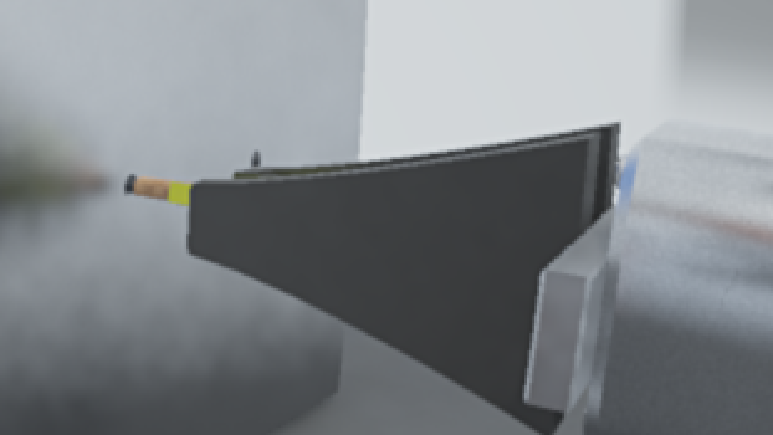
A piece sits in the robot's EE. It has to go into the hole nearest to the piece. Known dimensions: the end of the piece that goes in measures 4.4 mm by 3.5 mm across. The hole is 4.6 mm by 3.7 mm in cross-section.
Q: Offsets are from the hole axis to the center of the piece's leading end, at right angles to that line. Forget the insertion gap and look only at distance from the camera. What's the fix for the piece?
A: Move it away from the camera.
